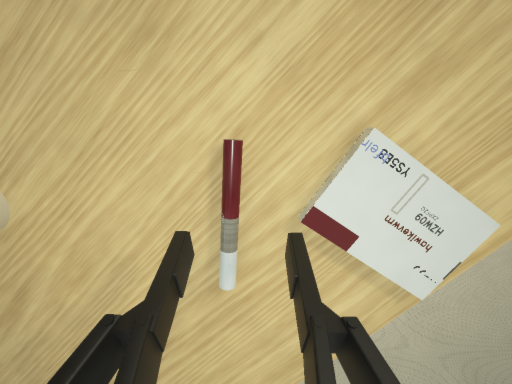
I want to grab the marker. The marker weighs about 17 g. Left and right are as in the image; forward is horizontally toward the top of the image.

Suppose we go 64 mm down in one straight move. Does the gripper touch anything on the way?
Yes.
